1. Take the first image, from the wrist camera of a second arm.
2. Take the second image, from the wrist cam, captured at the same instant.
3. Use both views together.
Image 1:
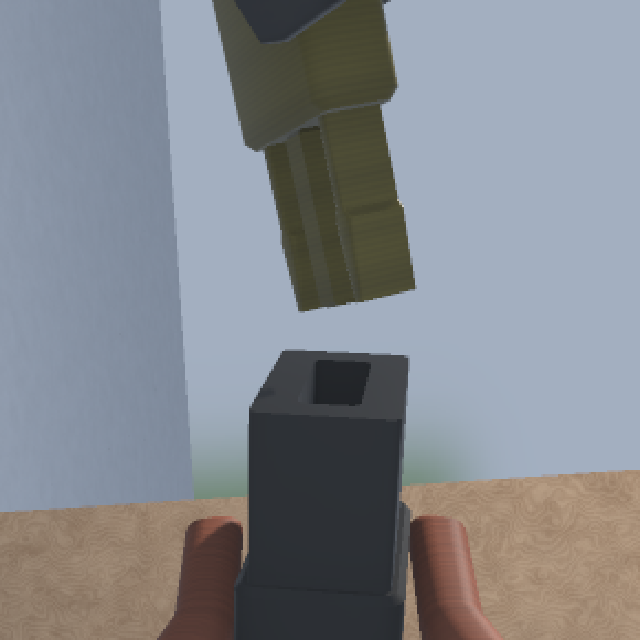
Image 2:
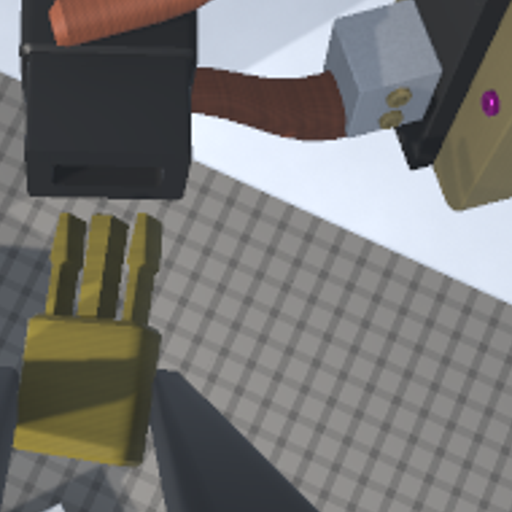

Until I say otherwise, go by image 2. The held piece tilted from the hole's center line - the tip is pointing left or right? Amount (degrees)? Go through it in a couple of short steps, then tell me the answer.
Tip at (111, 217)
30 mm back along its center line: (84, 392)
If it were straight, that would be at (110, 385)
The difference has a component of 25.9 px left
At about 6.07 px/mm, that's 25.9 / 6.07 = 4.3 mm
Its rear end leans asin(4.3 / 30) = 8° that way, so its tip points right
Answer: Right, 8°
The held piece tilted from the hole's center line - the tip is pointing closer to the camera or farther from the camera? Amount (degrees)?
Closer, 15°
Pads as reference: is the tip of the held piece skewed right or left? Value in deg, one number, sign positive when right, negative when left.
8
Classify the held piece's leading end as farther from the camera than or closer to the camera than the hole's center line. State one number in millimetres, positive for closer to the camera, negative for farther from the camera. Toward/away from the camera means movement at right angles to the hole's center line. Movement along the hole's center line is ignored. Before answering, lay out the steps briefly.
Image 2: tip at (111, 217), hole at (107, 176)
Image 1: tip at (354, 301), hole at (336, 381)
Let g be the gap along the axis, d the offset away from image 2's camera, and s the offset to the right in image 2
s ≈ 0.7 mm
In image 2 it looks 6.9 mm out along the axis: 0.86 g + 0.51 d = 6.9
In image 1 it looks 1.6 mm across the axis (right is positive): -1.0 d - 0.04 s = 1.6
Solving: g = 9.0 mm, d = -1.6 mm
Answer: 1.6
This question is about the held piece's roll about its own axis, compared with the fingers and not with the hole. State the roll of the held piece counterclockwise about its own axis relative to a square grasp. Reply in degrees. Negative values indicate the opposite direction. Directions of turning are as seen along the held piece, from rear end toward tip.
31
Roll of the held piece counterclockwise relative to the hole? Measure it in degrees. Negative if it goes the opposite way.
30
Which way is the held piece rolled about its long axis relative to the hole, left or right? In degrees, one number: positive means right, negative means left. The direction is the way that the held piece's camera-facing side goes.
-30
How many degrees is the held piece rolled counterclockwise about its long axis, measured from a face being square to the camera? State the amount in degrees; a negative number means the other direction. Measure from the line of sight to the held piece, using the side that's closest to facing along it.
31
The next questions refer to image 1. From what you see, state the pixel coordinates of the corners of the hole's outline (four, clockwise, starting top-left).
(315, 359), (371, 362), (360, 406), (296, 402)
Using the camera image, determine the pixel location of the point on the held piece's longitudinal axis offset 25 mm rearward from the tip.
(303, 55)
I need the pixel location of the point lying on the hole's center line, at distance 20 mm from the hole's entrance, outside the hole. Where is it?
(343, 191)
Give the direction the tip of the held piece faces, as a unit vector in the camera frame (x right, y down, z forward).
[0.22, 0.95, 0.23]
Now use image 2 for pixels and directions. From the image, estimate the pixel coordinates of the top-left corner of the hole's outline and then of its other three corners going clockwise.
(51, 164), (164, 167), (160, 187), (51, 184)
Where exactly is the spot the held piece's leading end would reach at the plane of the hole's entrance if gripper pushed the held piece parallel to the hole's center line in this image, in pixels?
(111, 171)
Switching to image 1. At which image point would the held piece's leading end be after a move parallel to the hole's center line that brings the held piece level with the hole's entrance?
(350, 383)
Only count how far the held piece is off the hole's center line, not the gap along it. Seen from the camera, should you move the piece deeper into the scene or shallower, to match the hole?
Deeper
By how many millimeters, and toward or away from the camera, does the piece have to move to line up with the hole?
0.8 mm away from the camera.
